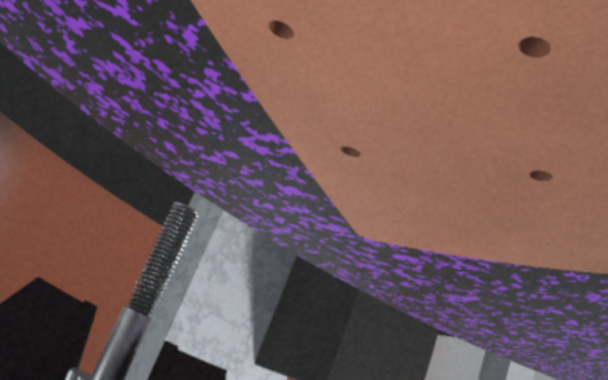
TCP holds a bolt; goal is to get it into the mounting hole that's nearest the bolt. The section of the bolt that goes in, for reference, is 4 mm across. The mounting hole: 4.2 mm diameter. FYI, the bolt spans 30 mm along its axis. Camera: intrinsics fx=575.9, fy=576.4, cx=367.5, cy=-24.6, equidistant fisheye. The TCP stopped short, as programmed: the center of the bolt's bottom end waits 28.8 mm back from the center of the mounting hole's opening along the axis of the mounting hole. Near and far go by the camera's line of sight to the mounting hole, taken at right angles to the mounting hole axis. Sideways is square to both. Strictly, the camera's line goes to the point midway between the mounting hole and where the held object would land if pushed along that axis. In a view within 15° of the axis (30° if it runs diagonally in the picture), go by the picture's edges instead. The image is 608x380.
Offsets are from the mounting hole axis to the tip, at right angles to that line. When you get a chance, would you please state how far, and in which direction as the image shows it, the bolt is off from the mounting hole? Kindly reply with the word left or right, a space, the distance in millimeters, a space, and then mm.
left 0.7 mm

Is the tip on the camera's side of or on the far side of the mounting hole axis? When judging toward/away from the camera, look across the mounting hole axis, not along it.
Far side

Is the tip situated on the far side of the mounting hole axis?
Yes

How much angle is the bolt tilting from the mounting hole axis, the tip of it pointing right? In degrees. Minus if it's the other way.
0

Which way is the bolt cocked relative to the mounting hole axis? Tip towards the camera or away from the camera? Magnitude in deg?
0°

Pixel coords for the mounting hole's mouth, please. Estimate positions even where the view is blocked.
[280, 29]

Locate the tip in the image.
[187, 208]

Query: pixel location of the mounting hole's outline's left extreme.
[268, 23]

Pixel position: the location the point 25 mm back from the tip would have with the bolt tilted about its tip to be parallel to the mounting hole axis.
[109, 374]

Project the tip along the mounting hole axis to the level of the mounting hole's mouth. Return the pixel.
[268, 43]
